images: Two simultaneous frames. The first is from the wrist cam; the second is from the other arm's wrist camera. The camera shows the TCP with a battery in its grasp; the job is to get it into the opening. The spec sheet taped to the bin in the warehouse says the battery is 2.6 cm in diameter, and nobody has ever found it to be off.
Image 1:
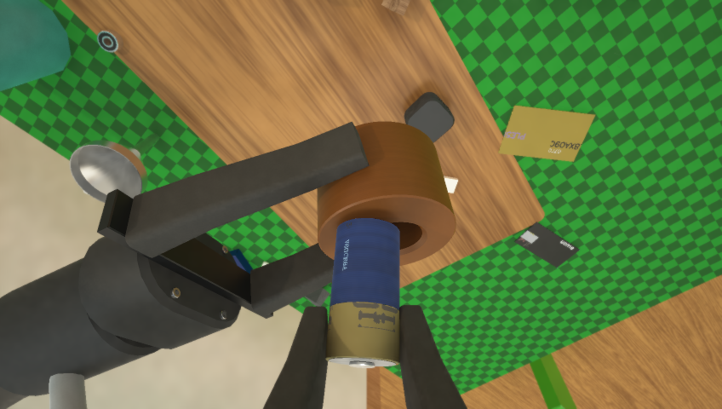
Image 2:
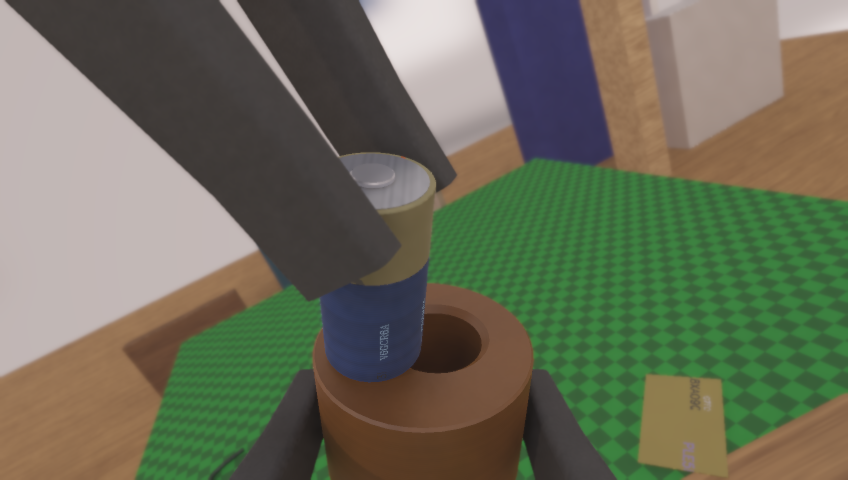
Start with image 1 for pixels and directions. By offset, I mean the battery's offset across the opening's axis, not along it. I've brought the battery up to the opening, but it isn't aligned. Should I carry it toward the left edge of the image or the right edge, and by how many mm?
The right edge, 10.4 mm

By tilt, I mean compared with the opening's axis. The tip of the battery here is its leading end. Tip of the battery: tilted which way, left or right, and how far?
8° to the right

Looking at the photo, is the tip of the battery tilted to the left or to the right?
To the right.

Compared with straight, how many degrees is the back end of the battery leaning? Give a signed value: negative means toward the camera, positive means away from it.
+6°

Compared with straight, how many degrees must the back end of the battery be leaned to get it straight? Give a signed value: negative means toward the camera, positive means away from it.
-6°

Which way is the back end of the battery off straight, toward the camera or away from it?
Away from the camera, by 6°.

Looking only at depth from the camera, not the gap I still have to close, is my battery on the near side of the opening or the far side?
It's on the near side.

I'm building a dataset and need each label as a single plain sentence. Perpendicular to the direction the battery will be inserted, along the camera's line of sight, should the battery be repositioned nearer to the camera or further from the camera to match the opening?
It should be repositioned further from the camera.
